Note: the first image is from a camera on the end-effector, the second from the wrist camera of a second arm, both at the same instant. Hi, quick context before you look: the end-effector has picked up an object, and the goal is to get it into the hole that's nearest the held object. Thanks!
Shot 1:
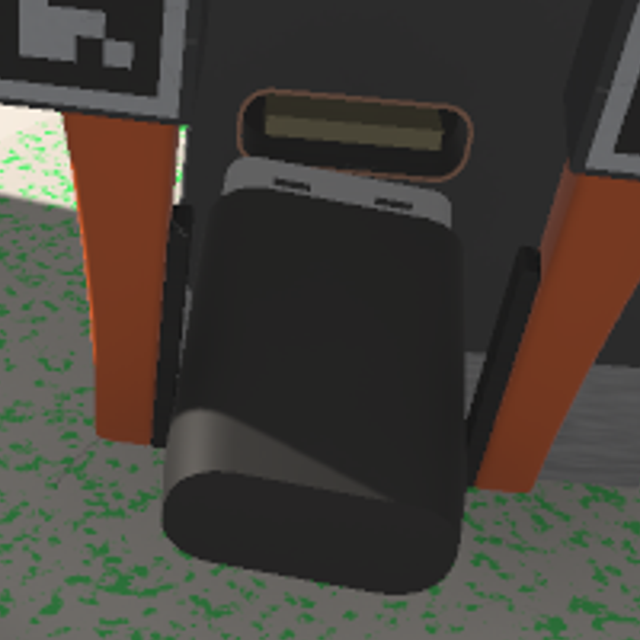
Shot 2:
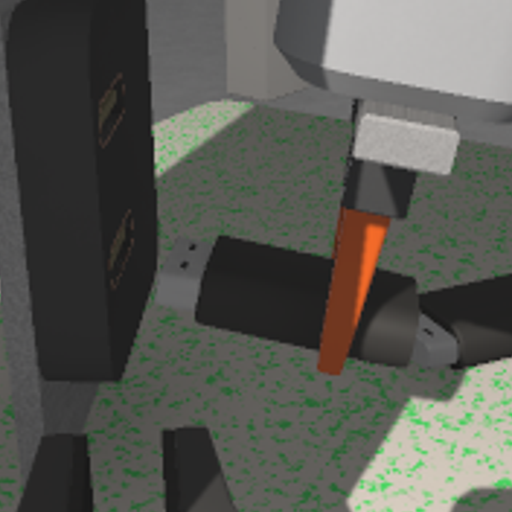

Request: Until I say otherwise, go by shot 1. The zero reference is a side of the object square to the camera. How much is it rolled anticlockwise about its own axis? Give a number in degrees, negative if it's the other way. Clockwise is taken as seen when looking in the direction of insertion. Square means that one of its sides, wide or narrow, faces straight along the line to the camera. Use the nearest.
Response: -9
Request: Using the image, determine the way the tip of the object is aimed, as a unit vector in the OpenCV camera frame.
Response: [0.13, -0.78, 0.61]
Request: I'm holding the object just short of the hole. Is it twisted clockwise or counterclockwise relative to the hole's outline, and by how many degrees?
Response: Clockwise, 4 degrees.
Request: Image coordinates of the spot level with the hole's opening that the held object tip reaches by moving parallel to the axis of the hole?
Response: (333, 165)
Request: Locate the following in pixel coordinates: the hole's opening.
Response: (353, 136)
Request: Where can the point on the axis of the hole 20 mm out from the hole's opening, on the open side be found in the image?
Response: (363, 218)
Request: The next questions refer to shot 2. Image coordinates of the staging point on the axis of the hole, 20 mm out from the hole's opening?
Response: (224, 249)
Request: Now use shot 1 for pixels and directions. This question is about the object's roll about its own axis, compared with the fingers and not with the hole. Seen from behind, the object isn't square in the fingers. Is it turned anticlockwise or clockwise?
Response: clockwise
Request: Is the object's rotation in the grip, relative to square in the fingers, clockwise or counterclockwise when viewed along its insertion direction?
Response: Clockwise
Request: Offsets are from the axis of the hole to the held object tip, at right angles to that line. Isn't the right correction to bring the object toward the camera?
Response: Yes
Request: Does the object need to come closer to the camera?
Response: Yes.
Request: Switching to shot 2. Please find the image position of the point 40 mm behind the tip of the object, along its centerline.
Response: (373, 313)
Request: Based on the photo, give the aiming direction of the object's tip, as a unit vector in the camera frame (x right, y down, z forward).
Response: [-0.97, -0.21, 0.13]
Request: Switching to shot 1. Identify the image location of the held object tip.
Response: (336, 201)
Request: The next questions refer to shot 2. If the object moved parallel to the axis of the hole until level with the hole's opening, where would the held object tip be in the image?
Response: (121, 267)
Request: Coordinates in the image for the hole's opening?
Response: (121, 248)
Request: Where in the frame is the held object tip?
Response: (166, 268)
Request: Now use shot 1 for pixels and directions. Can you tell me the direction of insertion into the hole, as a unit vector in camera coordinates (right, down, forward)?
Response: [0.06, -0.65, 0.76]
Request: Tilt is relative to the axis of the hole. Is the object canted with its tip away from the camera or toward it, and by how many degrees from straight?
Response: Tip toward the camera, 10°
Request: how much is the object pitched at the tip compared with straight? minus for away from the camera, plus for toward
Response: +10°
